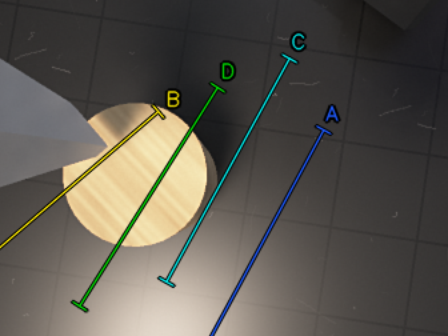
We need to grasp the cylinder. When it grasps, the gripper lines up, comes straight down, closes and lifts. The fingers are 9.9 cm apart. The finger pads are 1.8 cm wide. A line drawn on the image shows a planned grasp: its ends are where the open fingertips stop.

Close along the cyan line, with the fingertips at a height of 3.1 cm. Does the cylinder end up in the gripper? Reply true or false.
false
